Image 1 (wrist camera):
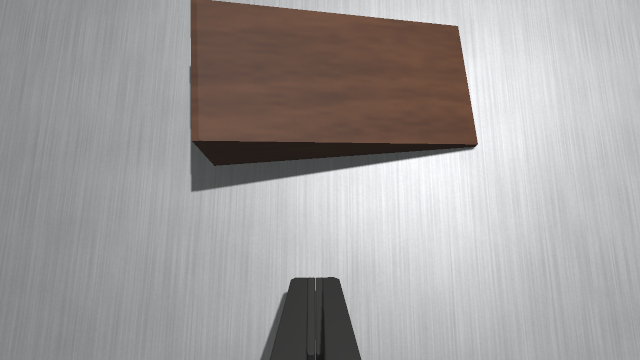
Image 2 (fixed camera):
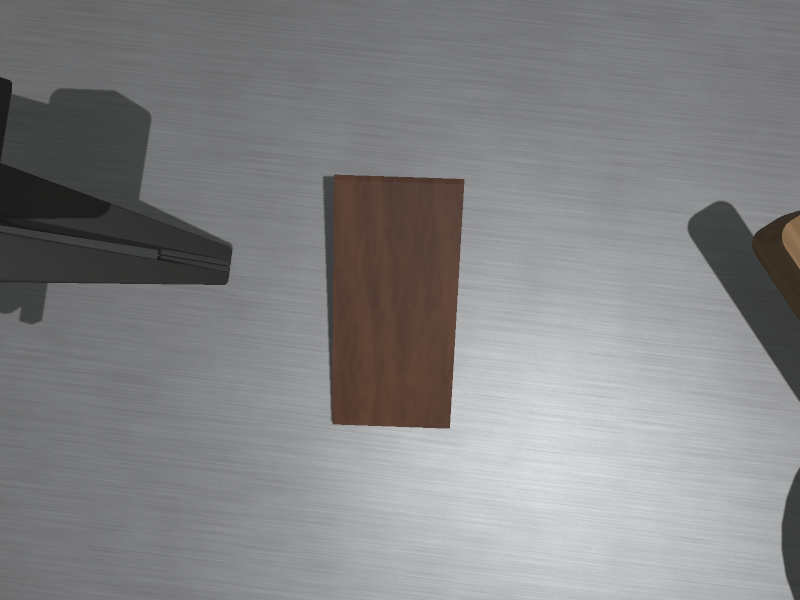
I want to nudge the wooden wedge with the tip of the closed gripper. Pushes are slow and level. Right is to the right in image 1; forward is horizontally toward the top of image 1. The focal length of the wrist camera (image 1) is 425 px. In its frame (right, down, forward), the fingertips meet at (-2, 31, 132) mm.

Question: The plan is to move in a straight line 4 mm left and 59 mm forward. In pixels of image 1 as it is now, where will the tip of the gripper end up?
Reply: (304, 104)

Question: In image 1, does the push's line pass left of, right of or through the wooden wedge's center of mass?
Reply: Through it

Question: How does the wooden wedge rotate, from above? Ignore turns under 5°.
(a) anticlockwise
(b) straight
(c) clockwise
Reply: b

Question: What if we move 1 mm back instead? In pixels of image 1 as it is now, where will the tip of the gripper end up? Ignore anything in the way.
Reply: (315, 283)
